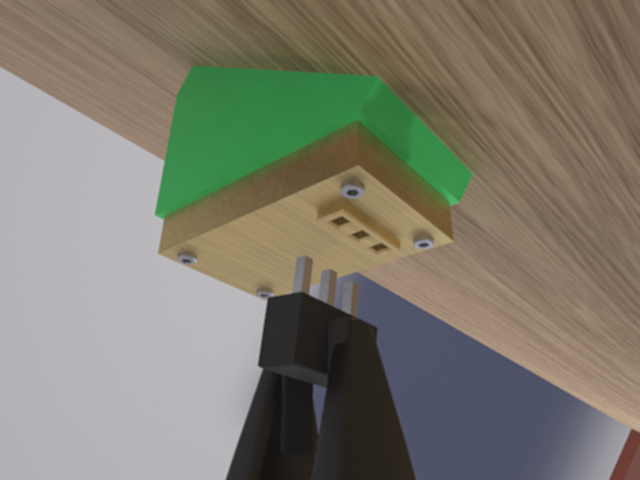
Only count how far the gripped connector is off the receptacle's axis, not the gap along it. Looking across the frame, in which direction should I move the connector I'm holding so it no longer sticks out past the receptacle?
To the right.

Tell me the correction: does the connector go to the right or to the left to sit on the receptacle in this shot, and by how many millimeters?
To the right, 7 millimeters

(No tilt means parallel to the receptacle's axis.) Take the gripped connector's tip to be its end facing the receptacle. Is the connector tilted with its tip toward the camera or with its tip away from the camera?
It's tilted 4° with its tip toward the camera.

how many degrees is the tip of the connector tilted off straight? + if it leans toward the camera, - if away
+4°

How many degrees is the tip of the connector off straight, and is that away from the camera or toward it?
4°, toward the camera

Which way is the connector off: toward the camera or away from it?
Toward the camera, 9 mm.

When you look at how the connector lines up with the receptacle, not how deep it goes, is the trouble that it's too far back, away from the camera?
No

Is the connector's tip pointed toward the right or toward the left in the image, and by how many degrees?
Toward the right, 5°

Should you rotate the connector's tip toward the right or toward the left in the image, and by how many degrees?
Toward the left, 5°
